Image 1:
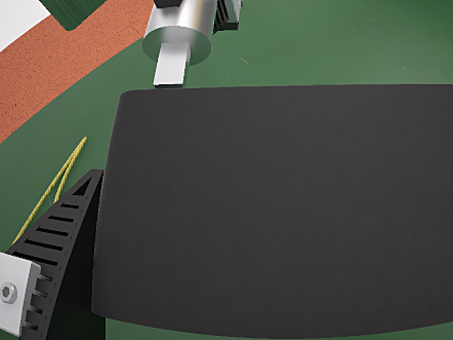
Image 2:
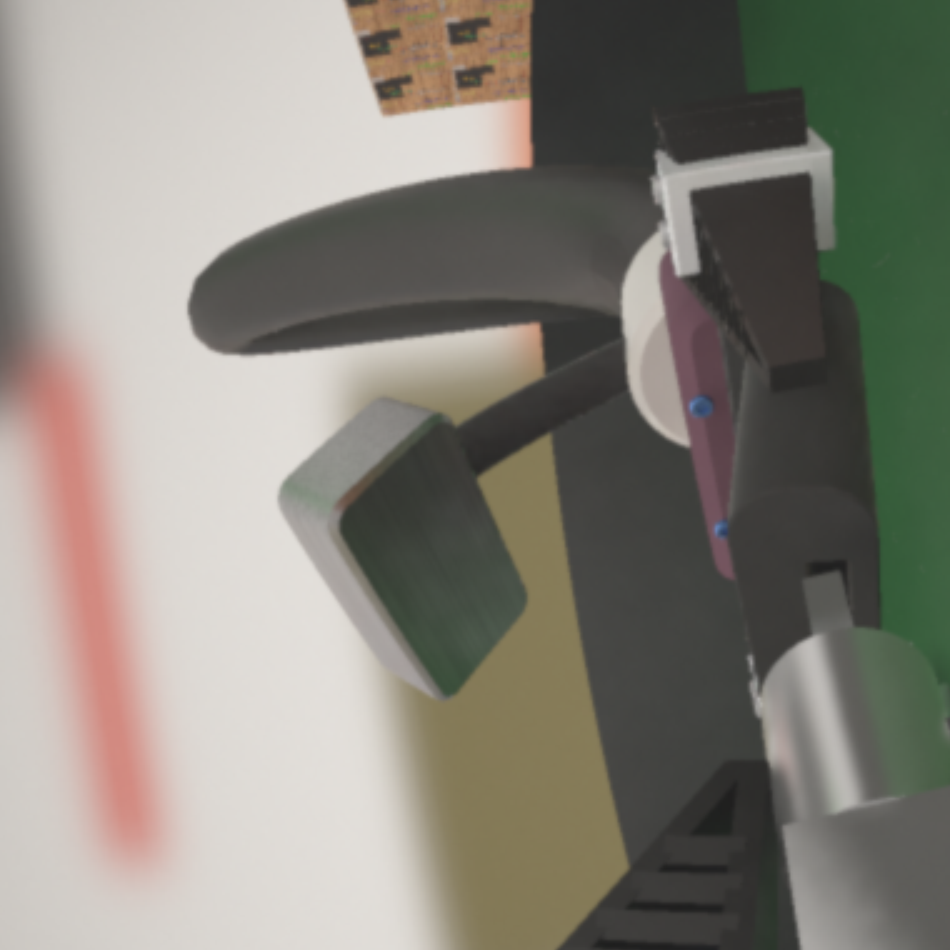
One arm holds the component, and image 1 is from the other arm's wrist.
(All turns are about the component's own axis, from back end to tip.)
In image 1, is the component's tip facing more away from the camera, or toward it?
toward
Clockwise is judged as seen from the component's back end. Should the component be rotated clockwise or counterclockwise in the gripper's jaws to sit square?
clockwise
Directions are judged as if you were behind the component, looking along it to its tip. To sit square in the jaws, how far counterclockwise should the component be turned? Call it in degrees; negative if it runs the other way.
-7
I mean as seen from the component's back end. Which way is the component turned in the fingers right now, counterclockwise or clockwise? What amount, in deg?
7 deg counterclockwise
